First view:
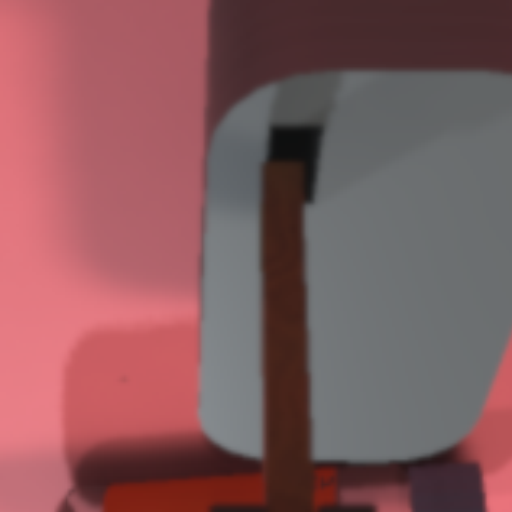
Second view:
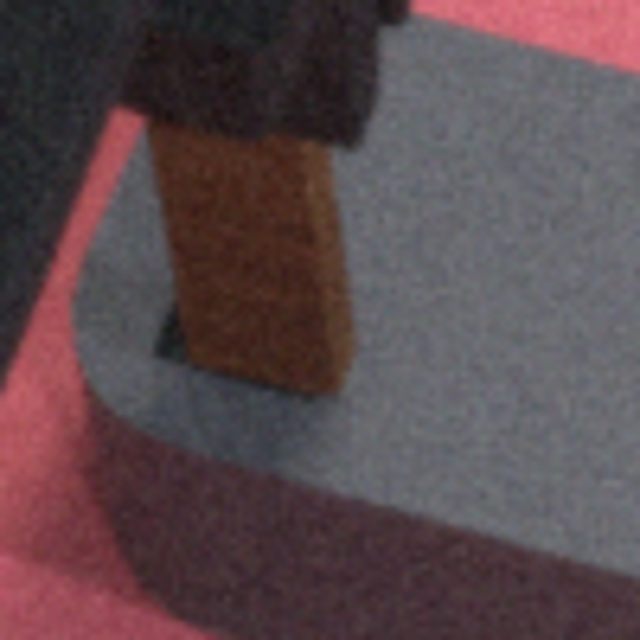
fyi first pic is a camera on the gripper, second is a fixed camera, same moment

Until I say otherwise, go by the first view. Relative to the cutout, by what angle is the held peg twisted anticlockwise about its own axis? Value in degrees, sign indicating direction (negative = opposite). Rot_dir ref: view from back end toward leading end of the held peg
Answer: 2.5
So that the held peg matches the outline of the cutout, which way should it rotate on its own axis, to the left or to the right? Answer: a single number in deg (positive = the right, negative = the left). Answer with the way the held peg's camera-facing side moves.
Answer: 2.5
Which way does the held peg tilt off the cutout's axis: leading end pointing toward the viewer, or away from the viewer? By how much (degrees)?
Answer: 0.0 deg
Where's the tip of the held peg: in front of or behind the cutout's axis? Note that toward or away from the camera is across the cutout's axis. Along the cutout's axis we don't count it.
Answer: behind
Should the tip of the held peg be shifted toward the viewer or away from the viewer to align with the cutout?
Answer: toward
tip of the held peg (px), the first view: (280, 196)
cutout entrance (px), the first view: (292, 166)
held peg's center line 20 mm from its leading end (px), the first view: (284, 358)
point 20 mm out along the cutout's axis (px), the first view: (297, 326)
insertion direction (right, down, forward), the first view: [0.03, -0.88, 0.47]
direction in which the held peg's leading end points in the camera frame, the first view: [0.03, -0.88, 0.47]
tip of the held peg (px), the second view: (273, 354)
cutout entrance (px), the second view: (246, 346)
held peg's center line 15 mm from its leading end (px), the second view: (253, 232)
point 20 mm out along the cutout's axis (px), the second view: (218, 182)
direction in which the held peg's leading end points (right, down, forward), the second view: [-0.03, 0.47, 0.88]
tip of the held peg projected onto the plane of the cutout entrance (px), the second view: (276, 369)
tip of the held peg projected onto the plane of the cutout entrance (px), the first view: (279, 182)
